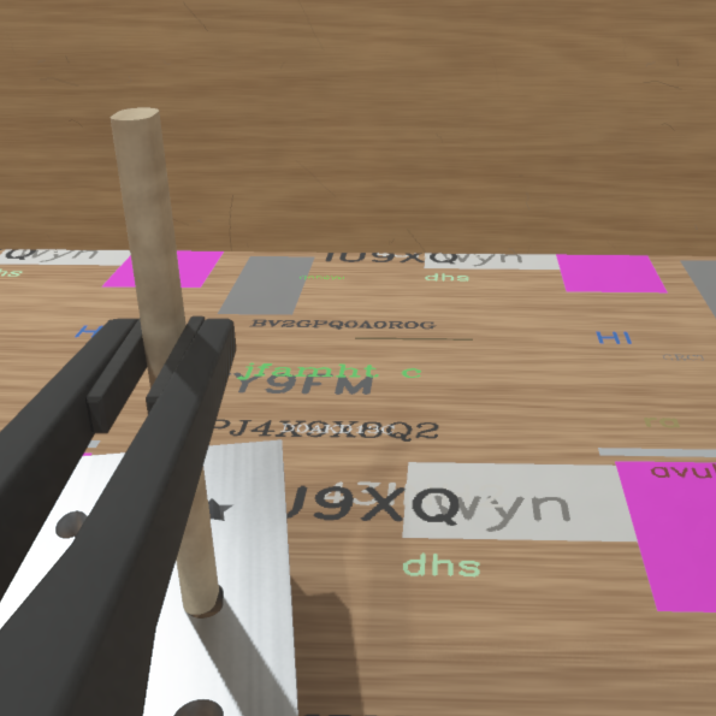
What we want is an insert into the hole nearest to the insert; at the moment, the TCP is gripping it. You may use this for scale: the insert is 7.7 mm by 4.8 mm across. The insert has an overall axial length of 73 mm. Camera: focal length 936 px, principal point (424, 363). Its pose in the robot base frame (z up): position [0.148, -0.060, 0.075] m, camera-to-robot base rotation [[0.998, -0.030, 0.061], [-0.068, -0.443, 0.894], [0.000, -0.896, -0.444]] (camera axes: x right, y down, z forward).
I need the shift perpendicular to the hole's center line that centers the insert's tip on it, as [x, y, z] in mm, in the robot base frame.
[0.7, -0.3, 0.0]

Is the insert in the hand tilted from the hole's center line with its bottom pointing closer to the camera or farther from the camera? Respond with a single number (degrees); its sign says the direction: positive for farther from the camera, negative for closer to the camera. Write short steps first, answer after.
Bottom at (201, 597)
50 mm back along its center line: (159, 293)
If it were straight, that would be at (160, 294)
The difference has a component of 1.6 px farther from the camera
At about 2.81 px/mm, that's 1.6 / 2.81 = 0.6 mm
Its top leans asin(0.6 / 50) = 1° that way, so its bottom points closer to the camera
Final answer: -1

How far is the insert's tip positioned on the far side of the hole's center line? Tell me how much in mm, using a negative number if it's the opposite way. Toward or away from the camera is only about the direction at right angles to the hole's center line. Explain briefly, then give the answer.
Bottom at (201, 597), hole at (205, 599)
Gap along the axis ≈ 0.2 mm
Pushed straight in, it lands at (201, 598)
Its miss has a component of 2.0 px farther from the camera
Scale that way ≈ 4.23 px/mm
Offset = 2.0 / 4.23 = 0.5 mm
Final answer: 0.5

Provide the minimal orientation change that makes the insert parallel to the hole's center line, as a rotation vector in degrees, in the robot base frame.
[1, 0, 0]

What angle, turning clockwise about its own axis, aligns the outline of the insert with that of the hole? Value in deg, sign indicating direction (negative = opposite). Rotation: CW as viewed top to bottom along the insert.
-9

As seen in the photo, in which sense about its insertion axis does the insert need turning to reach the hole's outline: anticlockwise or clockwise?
anticlockwise

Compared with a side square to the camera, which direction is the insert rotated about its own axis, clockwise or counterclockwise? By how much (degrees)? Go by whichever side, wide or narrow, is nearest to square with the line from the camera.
clockwise, 17°

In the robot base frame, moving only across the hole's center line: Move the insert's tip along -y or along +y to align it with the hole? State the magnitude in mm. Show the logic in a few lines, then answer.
Move right ≈ 0.6 mm, along [0.97, 0.22, 0.00]
Move farther from the camera ≈ -0.5 mm, along [-0.22, 0.97, 0.00]
y: 0.6 × 0.22 + -0.5 × 0.97 = -0.4 mm
Final answer: -y, 0.4 mm

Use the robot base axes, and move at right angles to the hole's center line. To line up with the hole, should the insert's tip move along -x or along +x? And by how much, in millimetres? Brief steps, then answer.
Move right ≈ 0.6 mm, along [0.97, 0.22, 0.00]
Move farther from the camera ≈ -0.5 mm, along [-0.22, 0.97, 0.00]
x: 0.6 × 0.97 + -0.5 × -0.22 = 0.7 mm
Final answer: +x, 0.7 mm
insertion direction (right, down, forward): [0.00, 0.90, 0.44]
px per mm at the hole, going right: 6.8
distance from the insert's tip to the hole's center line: 0.7 mm
